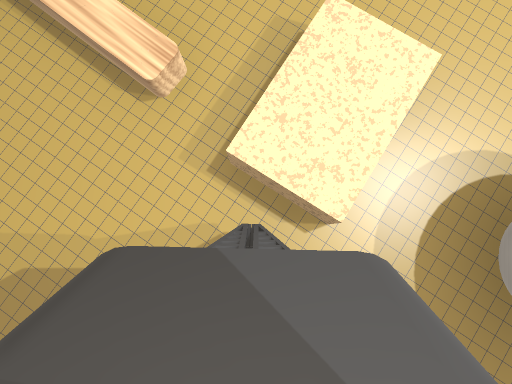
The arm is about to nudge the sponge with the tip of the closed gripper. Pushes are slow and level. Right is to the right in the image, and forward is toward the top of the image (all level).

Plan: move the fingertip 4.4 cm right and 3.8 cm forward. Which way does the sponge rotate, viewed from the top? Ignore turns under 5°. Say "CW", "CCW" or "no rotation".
CCW

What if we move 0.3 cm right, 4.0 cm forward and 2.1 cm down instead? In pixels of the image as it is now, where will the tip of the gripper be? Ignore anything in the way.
(256, 170)

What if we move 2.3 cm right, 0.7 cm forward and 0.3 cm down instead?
(294, 225)
